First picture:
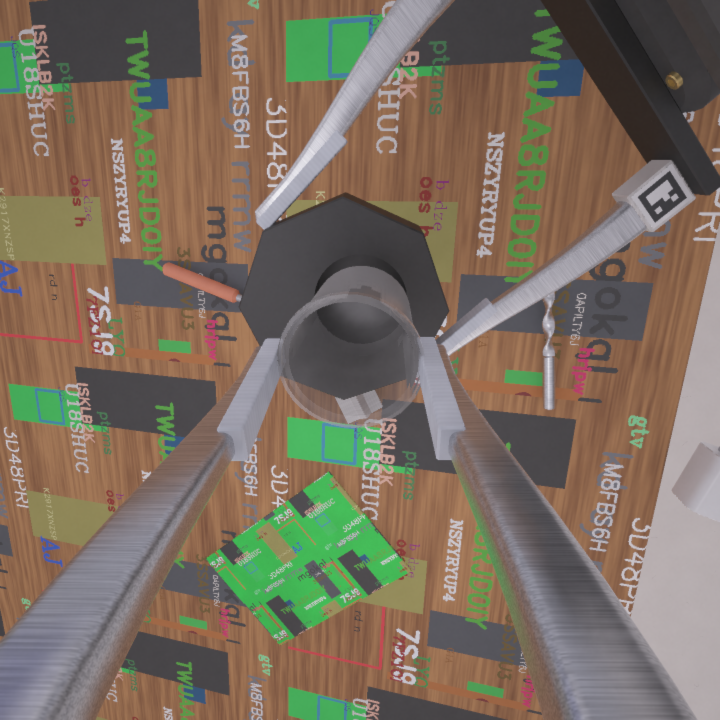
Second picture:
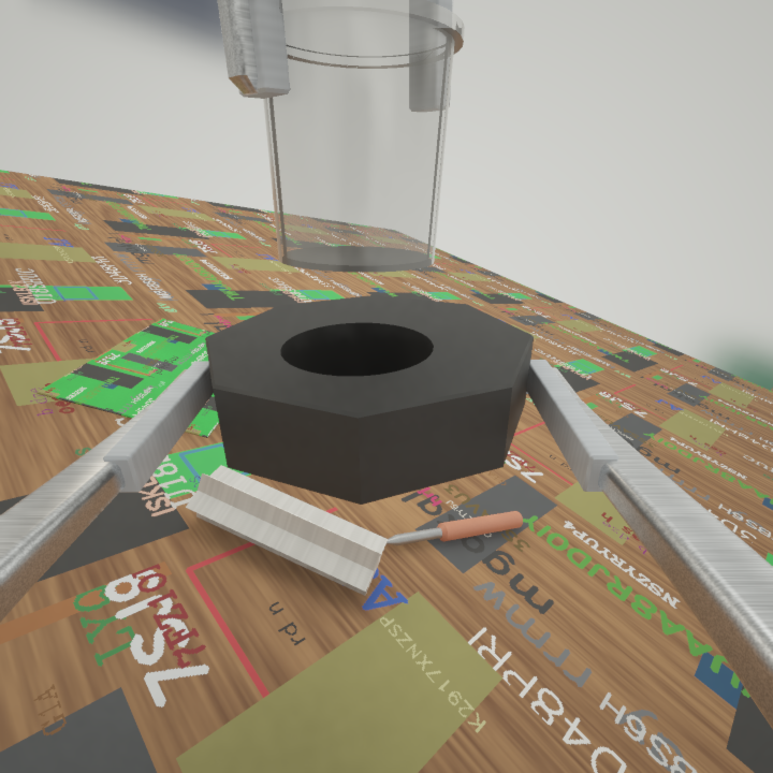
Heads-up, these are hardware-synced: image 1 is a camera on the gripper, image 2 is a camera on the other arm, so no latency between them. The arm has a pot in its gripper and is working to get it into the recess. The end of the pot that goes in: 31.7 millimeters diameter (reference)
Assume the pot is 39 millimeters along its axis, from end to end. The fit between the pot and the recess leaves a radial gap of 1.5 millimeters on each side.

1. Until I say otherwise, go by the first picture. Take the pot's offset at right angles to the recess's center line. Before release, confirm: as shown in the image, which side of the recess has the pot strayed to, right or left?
Right
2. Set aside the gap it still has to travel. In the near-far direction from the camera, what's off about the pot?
It's too near the camera.
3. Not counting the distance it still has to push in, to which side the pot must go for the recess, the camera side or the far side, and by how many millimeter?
To the far side, 2.1 mm.
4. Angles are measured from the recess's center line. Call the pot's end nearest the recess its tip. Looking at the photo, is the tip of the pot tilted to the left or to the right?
To the right.
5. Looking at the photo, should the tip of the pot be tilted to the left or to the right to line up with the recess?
To the left.
